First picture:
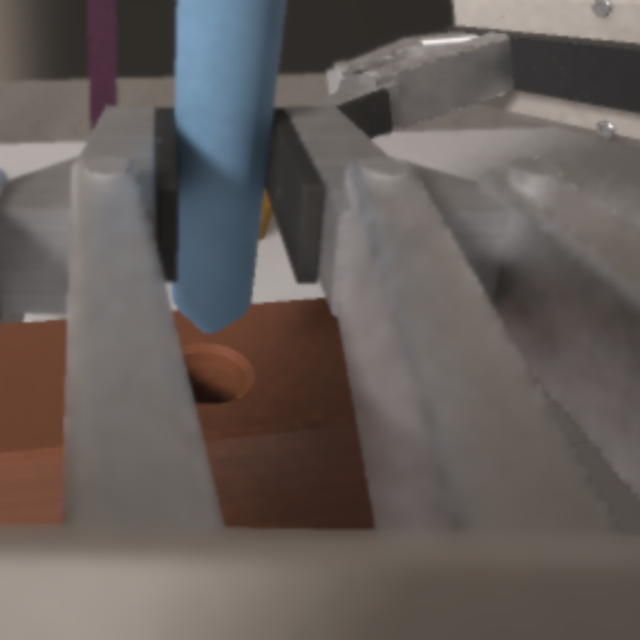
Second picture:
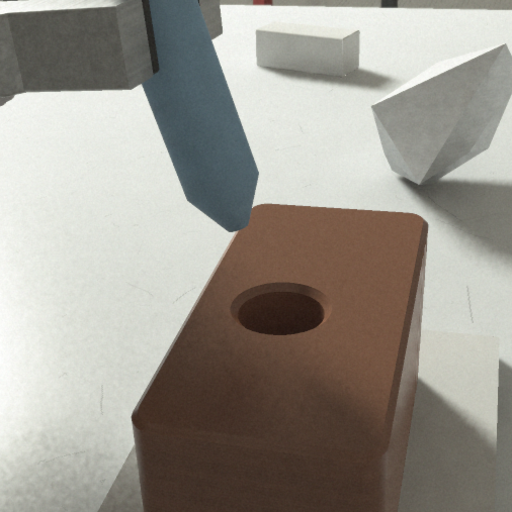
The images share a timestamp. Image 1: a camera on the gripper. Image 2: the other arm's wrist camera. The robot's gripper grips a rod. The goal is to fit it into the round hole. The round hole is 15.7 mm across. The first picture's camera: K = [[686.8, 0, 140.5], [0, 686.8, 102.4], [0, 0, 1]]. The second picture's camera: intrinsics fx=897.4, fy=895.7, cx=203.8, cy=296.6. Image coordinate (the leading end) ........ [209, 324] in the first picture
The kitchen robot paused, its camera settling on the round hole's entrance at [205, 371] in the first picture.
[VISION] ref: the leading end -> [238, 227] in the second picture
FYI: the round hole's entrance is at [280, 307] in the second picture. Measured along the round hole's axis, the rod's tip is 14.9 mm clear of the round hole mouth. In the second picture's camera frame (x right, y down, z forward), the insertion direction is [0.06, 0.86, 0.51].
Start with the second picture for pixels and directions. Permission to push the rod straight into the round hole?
Not yet. Tilt the rod's rear end 17.0 degrees right and 7.4 degrees to the near side, pivoting on its leading end. Move the rod 7 mm right and 3 mm to the near side. Then slide it straight in.

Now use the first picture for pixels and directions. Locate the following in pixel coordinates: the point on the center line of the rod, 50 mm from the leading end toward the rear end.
[226, 74]

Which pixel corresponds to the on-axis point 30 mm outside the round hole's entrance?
[208, 224]

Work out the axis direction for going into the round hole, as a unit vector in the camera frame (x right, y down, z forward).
[0.01, 0.97, 0.25]

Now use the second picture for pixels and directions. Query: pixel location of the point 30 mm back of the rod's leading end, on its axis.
[176, 63]

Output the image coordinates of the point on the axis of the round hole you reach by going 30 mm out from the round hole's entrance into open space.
[277, 151]

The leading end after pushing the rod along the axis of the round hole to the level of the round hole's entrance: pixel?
[241, 299]

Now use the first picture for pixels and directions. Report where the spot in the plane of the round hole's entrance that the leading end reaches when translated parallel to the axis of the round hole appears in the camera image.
[207, 399]

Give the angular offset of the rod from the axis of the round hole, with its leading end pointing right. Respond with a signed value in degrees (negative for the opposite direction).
-1.8

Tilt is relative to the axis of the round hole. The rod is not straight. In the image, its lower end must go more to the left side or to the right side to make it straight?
right
